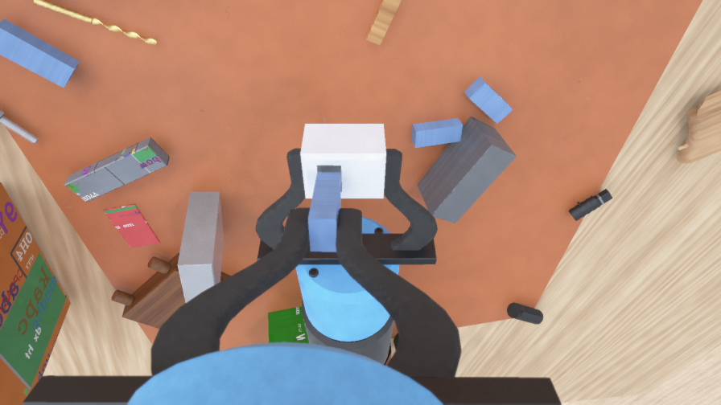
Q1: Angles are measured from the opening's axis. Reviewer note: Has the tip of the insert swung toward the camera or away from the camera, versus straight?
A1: The tip has swung 11° away from the camera.

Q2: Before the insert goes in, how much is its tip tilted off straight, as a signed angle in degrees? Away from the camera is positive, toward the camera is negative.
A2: +11°

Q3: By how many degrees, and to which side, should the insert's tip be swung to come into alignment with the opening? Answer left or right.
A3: 2 degrees, left

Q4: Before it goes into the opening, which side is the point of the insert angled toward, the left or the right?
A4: It's angled toward the right.

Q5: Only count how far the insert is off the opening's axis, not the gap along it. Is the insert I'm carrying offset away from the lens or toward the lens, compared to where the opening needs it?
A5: It's offset away from the lens.

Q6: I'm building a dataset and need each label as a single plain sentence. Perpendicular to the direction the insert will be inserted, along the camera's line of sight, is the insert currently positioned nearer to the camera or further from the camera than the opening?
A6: It is positioned further from the camera.
